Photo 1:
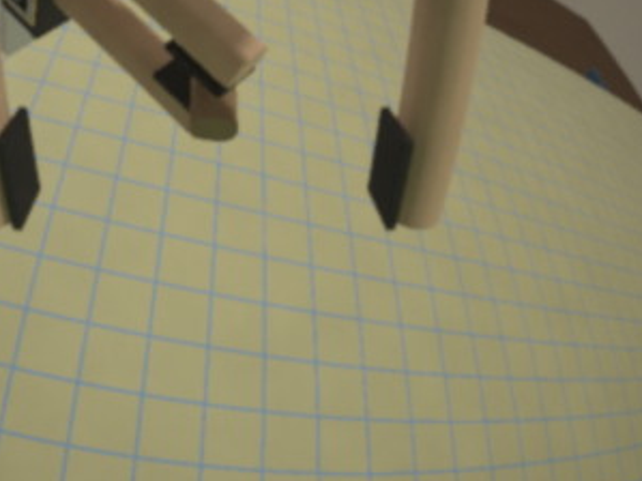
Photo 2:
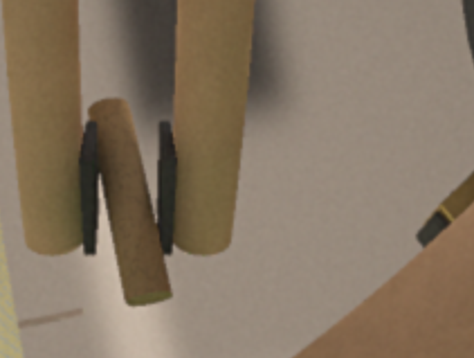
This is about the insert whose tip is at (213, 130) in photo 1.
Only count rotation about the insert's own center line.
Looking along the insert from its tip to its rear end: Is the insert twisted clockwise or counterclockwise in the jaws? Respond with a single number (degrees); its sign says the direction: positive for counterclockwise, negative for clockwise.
10
